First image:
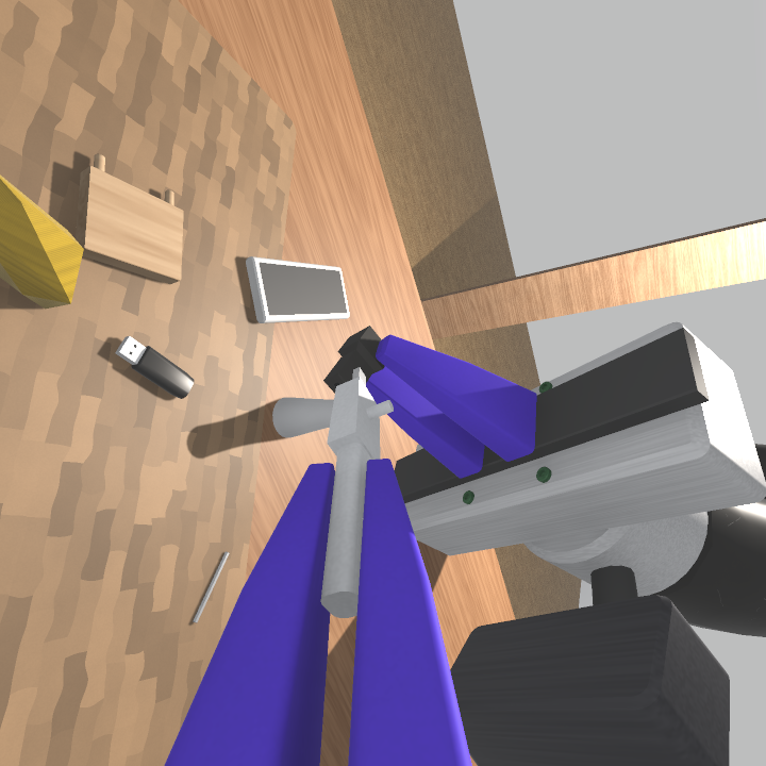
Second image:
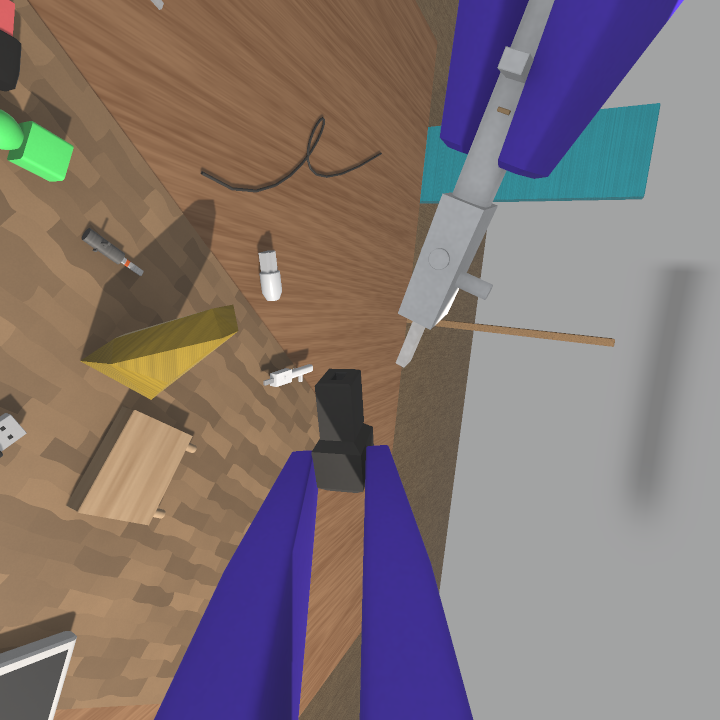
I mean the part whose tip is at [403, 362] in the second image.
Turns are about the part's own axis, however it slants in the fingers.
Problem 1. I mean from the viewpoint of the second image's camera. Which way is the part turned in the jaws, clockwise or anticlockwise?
anticlockwise

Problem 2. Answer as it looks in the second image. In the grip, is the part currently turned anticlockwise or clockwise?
anticlockwise

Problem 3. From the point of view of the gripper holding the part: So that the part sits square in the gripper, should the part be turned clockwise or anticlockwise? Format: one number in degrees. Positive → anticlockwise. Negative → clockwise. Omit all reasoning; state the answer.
-21

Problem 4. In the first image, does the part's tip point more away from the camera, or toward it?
away
